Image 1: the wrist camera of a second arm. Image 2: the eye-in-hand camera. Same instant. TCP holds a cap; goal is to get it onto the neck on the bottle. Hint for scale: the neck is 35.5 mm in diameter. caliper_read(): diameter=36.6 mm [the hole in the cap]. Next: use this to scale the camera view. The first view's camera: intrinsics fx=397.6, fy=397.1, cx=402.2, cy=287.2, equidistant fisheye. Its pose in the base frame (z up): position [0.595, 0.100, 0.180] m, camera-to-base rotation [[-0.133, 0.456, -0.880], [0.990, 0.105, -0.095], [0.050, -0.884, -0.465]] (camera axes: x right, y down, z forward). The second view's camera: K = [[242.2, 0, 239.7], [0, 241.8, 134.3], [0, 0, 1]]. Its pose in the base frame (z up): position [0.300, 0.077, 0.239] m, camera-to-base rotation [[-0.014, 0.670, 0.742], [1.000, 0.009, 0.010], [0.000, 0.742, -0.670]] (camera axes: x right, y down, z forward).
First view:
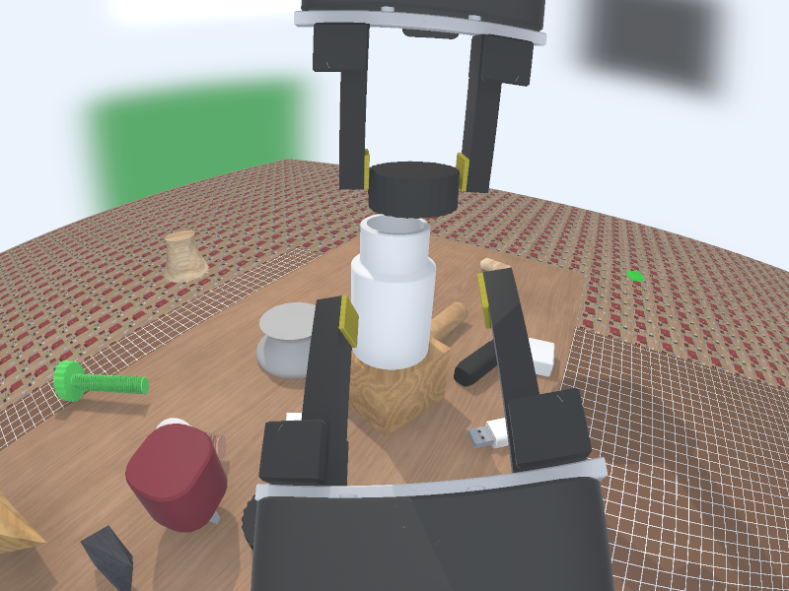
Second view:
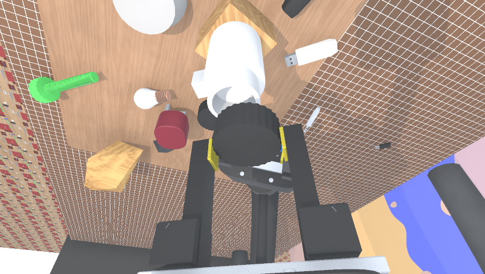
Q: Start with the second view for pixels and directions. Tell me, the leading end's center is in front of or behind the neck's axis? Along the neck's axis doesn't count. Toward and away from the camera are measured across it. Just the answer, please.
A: behind
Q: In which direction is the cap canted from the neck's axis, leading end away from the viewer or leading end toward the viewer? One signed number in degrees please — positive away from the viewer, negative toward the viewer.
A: -1
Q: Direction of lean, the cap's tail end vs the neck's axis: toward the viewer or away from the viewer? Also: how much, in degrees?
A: 1° away
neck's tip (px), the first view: (395, 223)
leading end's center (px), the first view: (413, 204)
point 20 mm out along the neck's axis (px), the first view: (397, 184)
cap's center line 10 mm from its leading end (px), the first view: (413, 184)
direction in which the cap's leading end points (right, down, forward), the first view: [-0.01, 0.88, 0.47]
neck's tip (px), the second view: (233, 104)
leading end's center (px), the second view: (247, 126)
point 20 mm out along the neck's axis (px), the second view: (233, 125)
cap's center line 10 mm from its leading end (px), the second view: (246, 138)
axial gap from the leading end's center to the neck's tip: 12.7 mm
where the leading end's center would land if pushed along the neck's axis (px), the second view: (247, 113)
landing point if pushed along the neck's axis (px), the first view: (411, 230)
